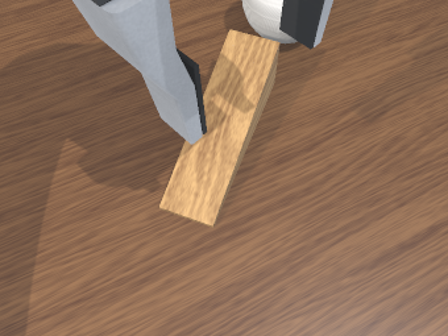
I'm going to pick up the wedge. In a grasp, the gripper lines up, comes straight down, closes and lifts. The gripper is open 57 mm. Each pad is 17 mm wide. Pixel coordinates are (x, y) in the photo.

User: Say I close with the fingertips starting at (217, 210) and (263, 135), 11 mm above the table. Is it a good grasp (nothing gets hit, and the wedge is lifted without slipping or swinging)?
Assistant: No.
